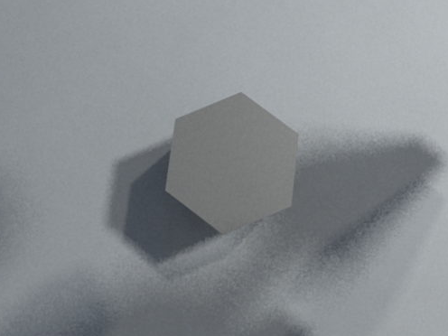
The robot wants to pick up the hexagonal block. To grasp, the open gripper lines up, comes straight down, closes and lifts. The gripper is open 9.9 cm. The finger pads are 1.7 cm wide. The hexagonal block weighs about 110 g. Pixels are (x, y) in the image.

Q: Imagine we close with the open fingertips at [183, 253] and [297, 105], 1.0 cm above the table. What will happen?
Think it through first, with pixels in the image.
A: Way in: clear.
The fingers overlap it by 3.5 cm from their tips.
Width at the pads: 5.4 cm
Once gripped, the pads press on it head-on.
Weight: about 110 g
Center of mass: [231, 167], 0.7 cm horizontally from the middle of where it's gripped
The pads can hold that.
Answer: It's held firmly, and lifts cleanly.
